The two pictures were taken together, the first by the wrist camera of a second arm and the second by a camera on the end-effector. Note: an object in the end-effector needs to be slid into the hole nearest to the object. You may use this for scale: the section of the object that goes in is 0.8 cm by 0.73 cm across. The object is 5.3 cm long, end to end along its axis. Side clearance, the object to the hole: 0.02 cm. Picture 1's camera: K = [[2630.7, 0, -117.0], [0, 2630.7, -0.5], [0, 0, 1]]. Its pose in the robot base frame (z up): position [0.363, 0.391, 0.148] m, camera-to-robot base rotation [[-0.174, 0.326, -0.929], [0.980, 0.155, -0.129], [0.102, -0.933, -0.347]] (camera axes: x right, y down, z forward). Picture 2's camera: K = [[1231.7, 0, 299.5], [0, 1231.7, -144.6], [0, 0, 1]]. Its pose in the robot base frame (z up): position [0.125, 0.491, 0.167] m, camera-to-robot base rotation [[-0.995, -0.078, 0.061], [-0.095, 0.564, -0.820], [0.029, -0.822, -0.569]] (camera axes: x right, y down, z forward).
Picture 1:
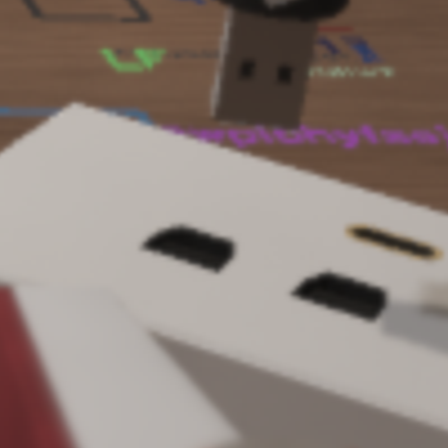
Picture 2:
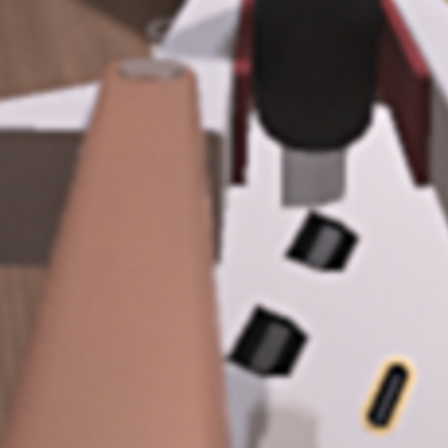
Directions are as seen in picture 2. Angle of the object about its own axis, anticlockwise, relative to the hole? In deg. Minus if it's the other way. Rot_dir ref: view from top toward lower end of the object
25
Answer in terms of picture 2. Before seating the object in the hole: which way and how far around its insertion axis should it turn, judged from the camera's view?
clockwise 25°
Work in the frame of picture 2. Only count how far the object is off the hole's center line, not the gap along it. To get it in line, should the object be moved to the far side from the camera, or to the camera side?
To the far side from the camera, 4 mm.
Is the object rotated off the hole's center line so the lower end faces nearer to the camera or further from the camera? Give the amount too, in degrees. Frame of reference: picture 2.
1° further
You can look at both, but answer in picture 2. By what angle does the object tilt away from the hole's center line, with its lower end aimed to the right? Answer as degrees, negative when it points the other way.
1
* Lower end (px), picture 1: [253, 112]
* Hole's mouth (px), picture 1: [193, 246]
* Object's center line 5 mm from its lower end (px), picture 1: [261, 64]
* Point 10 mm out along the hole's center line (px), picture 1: [208, 152]
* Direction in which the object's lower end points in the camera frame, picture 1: [-0.11, 0.92, 0.36]
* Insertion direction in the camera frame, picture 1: [-0.10, 0.93, 0.35]
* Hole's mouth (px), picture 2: [324, 243]
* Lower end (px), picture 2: [312, 181]
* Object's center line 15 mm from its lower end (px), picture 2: [315, 89]
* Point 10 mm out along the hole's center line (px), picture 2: [327, 190]
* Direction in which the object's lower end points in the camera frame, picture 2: [-0.01, 0.81, 0.58]
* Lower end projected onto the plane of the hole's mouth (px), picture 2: [308, 266]
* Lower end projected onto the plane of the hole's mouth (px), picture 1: [229, 259]
